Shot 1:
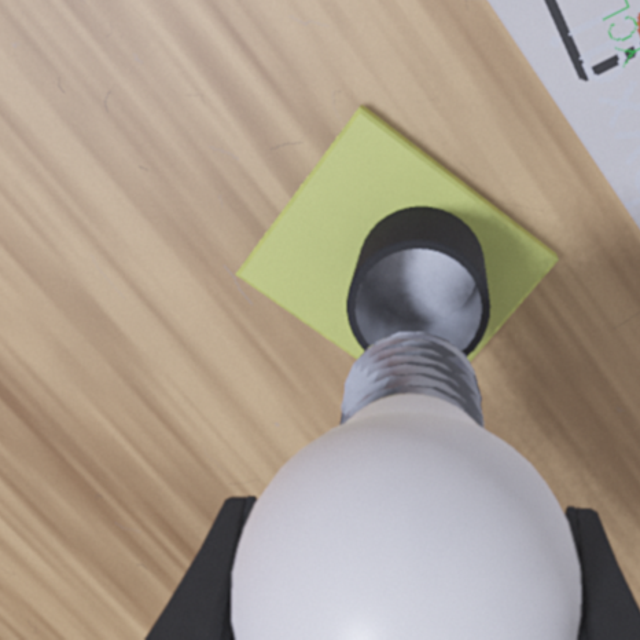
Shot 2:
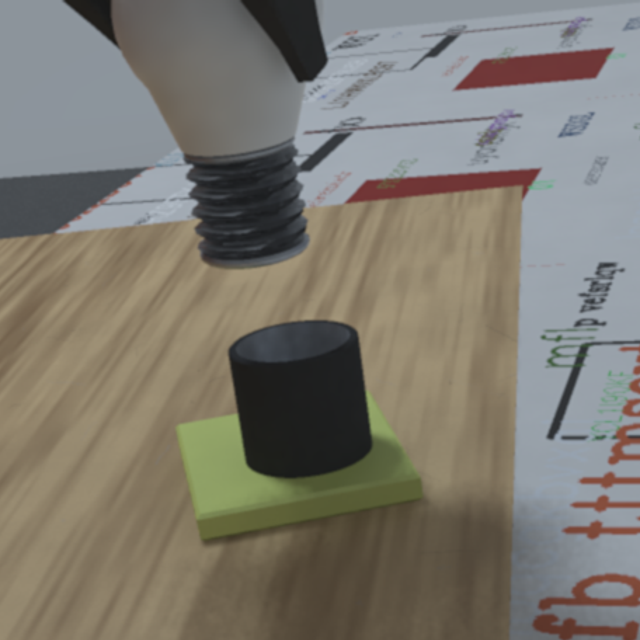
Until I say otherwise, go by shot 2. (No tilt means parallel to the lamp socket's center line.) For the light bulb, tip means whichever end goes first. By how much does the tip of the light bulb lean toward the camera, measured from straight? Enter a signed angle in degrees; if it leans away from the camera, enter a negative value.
-2°
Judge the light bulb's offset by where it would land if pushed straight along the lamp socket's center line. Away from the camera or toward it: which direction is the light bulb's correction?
Away from the camera.
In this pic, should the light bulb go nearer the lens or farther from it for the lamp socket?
Farther
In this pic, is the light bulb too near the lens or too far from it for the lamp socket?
Too near
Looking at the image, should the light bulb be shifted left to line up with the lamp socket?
No
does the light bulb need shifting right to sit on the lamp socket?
yes
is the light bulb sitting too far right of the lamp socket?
no
